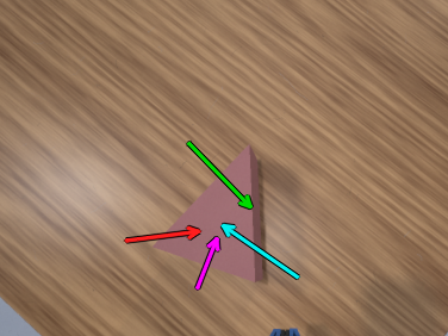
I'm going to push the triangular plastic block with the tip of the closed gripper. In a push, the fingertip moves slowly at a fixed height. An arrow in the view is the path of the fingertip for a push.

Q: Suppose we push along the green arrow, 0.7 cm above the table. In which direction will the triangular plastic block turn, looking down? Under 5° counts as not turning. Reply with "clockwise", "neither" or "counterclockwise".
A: clockwise
